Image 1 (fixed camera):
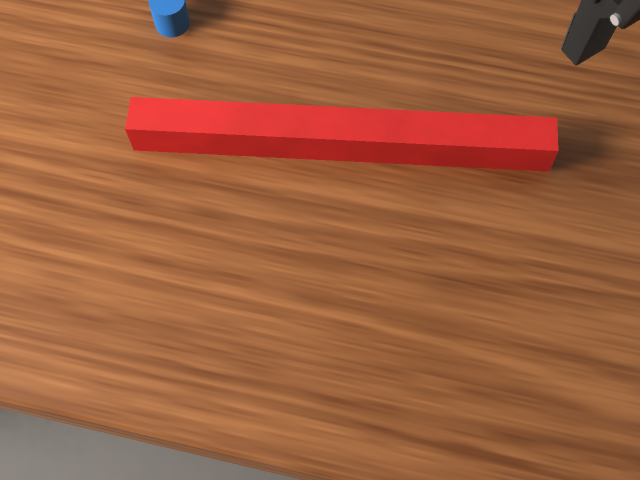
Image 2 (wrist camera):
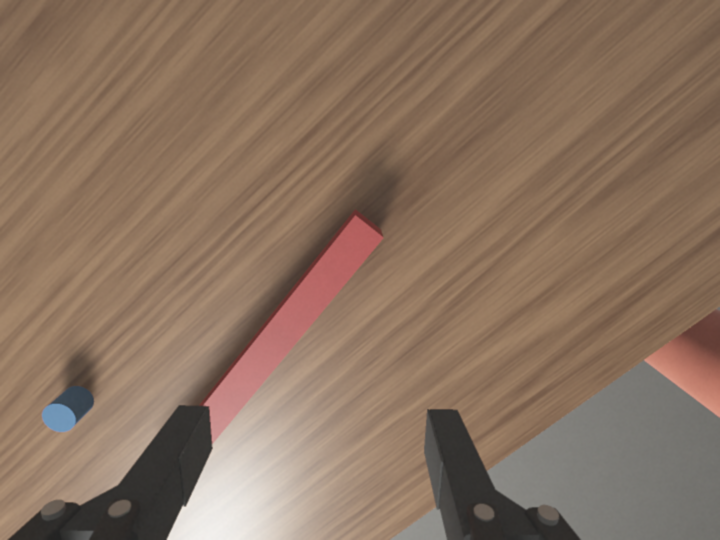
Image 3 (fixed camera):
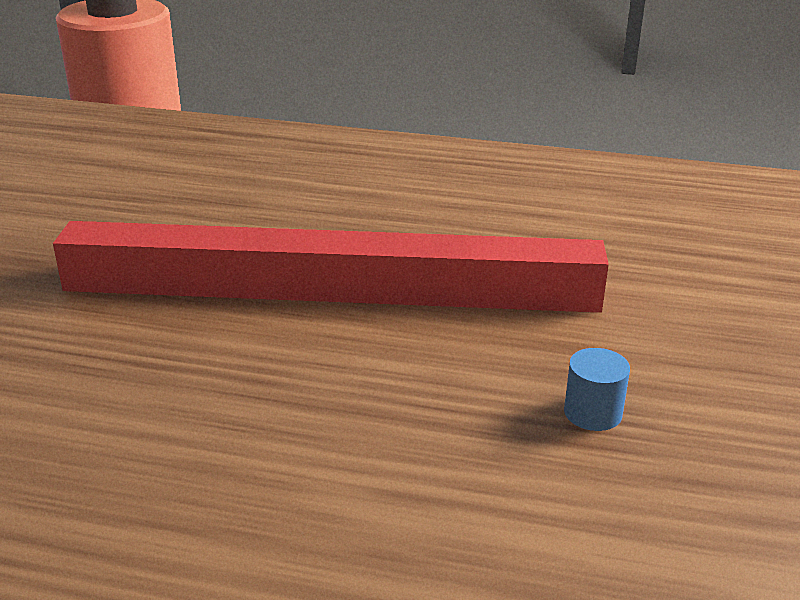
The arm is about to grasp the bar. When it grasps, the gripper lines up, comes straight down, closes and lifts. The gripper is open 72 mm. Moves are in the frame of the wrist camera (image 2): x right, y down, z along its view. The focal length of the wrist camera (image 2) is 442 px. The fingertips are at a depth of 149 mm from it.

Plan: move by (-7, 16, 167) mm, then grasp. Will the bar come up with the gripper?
No

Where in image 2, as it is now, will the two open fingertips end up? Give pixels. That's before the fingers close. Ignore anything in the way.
(280, 365) and (381, 367)

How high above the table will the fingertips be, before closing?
14 mm
